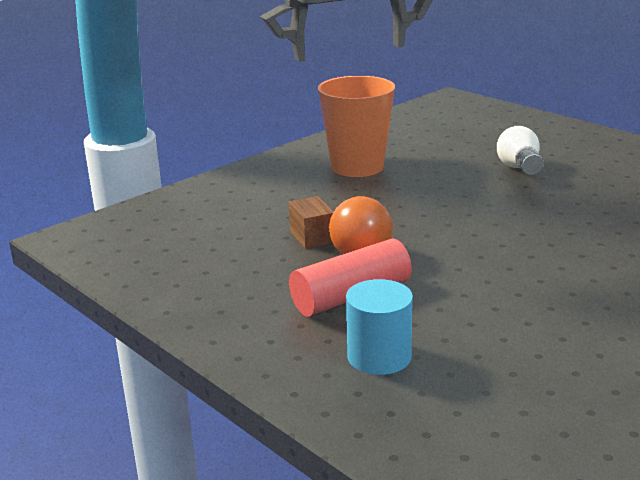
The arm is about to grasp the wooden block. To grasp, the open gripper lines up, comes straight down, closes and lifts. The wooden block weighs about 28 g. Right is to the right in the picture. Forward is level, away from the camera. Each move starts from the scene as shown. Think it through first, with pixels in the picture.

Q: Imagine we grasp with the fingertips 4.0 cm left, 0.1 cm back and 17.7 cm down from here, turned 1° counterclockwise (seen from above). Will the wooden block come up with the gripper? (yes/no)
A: Open fingertips: (270, 235) and (355, 216)
Their height above the table: 1.1 cm
Way in: clear.
The fingers overlap it by 2.2 cm from their tips.
Width at the pads: 3.2 cm
Once gripped, the pads press on it head-on.
Weight: about 28 g
Center of mass: (311, 221), 0.2 cm horizontally from the middle of where it's gripped
The pads can hold that.
Answer: yes

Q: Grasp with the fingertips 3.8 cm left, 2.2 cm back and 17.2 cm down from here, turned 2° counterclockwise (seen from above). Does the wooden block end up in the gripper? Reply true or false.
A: Open fingertips: (271, 241) and (357, 220)
Their height above the table: 1.6 cm
Way in: clear.
The fingers overlap it by 1.7 cm from their tips.
Width at the pads: 3.2 cm
Once gripped, the pads press on it head-on.
Weight: about 28 g
Center of mass: (311, 221), 2.0 cm horizontally from the middle of where it's gripped
The pads can hold that.
Answer: true
